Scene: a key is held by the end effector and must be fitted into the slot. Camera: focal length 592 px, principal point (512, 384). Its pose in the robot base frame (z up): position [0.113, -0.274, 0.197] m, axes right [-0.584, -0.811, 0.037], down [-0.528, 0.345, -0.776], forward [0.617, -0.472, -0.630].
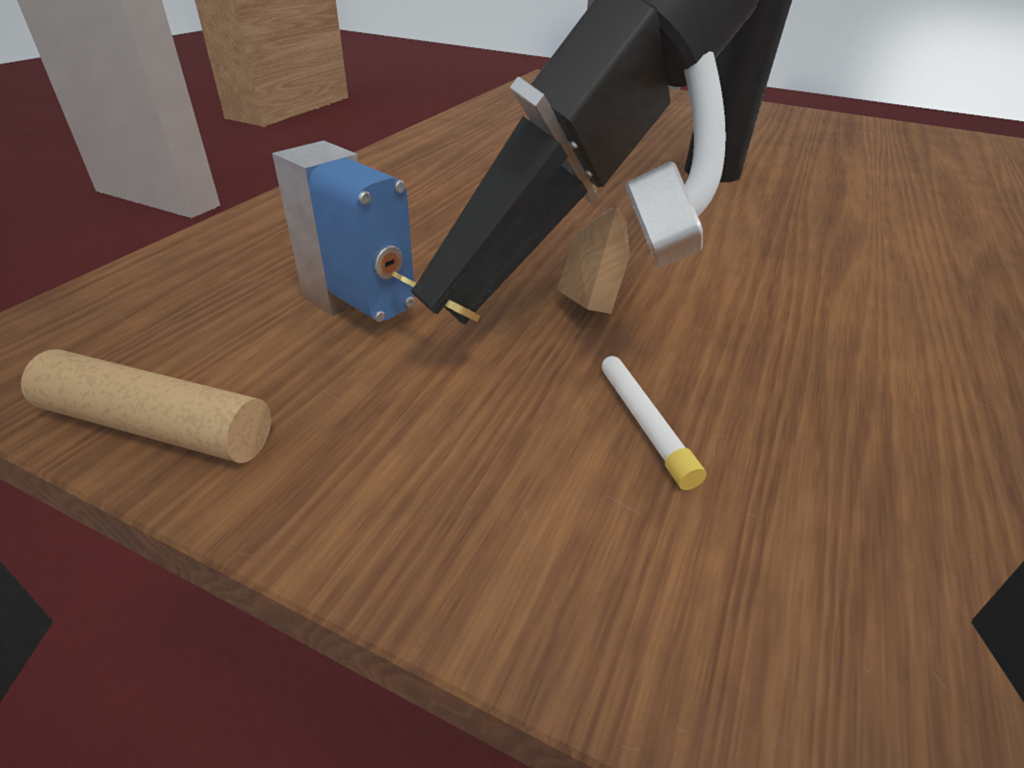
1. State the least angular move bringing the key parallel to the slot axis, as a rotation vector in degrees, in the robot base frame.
[0, 0, 0]
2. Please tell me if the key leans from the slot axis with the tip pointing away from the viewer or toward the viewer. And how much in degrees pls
0°
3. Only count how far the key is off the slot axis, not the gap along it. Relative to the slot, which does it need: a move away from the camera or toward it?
toward
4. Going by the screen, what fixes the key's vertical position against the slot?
Bring it higher
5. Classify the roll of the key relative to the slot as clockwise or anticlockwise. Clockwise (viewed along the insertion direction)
clockwise
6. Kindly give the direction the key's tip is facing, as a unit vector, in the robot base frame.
[0.98, 0.22, 0.00]
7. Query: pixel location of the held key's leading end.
(393, 273)
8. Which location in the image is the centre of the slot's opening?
(389, 263)
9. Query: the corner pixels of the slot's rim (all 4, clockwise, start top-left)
(384, 262), (394, 258), (394, 263), (385, 267)
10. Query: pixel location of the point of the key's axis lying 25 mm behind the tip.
(423, 289)
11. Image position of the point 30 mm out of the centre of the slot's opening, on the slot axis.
(425, 282)
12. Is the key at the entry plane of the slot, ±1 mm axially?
no
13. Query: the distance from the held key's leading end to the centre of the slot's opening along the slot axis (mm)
3.7
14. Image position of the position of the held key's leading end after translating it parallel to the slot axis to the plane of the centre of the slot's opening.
(389, 271)
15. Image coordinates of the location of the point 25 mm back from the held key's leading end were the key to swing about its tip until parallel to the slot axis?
(423, 289)
